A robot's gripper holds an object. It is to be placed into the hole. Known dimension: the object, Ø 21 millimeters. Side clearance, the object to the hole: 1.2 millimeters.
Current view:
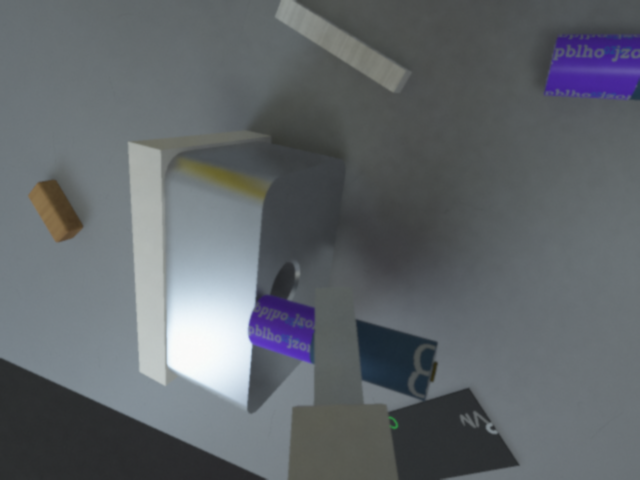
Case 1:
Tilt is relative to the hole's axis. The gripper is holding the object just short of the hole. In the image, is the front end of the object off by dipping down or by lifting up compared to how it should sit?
down
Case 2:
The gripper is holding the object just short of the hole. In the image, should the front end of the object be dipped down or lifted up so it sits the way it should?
up
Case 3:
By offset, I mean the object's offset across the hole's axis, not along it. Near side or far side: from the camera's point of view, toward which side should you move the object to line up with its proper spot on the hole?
Far side
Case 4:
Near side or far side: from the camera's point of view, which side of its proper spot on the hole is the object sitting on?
Near side
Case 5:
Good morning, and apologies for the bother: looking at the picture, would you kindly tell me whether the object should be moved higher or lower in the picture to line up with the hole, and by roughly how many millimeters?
Higher, by 16.5 mm
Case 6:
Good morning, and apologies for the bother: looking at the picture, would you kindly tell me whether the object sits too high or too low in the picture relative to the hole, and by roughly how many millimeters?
Too low, by 16.5 mm
